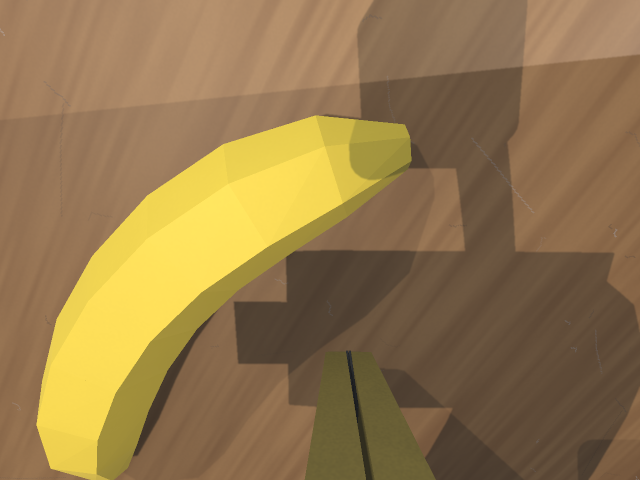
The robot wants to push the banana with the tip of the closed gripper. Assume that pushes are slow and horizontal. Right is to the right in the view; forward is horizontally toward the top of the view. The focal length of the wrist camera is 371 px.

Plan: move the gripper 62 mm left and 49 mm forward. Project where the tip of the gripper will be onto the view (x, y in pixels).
(118, 201)

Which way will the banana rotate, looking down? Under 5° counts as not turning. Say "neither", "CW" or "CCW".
CCW
